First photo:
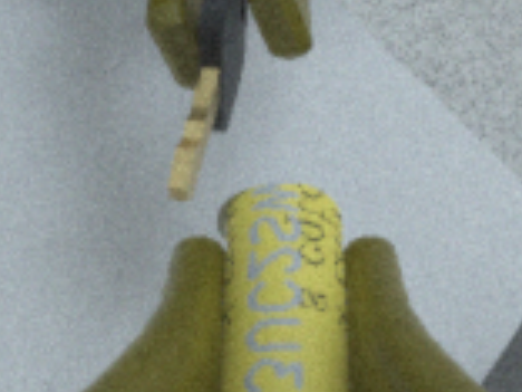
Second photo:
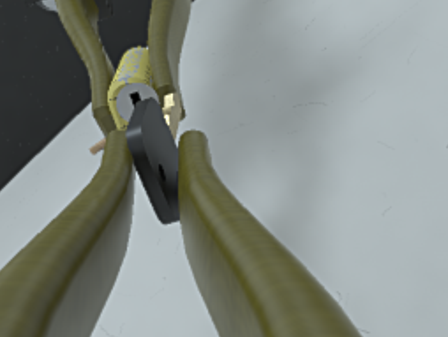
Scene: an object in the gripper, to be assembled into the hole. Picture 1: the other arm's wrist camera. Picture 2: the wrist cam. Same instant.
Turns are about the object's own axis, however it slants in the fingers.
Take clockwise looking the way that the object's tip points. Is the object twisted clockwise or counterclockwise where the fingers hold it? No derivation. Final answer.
counterclockwise

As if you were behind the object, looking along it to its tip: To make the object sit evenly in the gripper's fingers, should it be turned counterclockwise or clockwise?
clockwise

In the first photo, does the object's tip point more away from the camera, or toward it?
toward

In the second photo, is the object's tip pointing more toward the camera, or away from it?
away
